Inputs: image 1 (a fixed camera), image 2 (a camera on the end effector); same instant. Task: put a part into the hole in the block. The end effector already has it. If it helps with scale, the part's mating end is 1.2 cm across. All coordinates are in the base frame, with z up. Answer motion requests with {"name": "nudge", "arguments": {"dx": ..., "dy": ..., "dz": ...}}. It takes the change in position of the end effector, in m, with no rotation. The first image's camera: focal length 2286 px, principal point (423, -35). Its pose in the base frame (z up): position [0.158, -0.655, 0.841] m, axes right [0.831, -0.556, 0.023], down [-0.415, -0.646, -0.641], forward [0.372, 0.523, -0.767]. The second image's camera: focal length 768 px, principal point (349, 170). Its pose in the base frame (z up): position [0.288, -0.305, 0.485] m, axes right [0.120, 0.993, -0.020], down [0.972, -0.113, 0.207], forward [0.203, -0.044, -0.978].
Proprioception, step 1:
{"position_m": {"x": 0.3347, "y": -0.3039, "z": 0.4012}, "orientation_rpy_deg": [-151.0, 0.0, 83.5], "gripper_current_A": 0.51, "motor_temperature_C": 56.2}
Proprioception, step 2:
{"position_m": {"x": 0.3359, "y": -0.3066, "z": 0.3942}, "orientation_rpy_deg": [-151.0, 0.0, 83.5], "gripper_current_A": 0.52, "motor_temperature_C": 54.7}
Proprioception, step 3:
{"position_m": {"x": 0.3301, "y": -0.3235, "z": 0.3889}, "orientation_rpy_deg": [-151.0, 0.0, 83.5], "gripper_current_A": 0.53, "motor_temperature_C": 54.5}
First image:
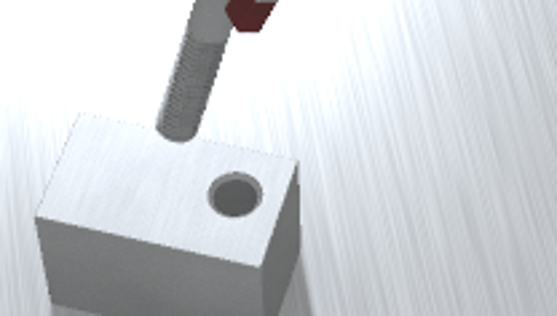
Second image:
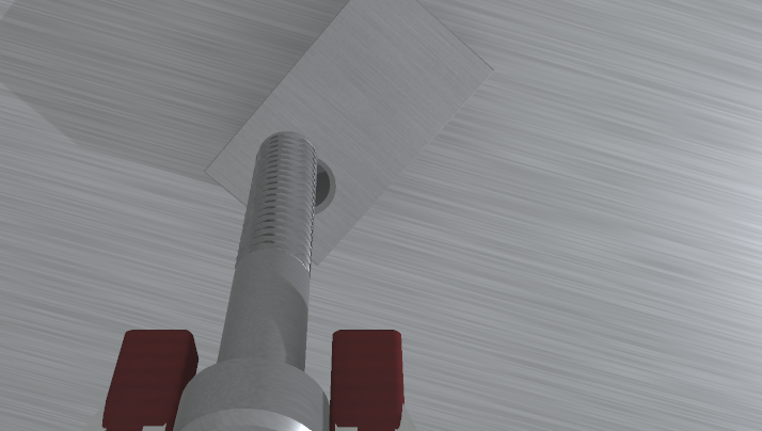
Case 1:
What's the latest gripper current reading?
0.53 A

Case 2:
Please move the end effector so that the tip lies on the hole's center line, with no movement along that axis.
{"name": "nudge", "arguments": {"dx": 0.0155, "dy": -0.0020, "dz": 0.0000}}

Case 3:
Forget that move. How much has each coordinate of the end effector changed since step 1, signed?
{"x": -0.0046, "y": -0.0196, "z": -0.0123}
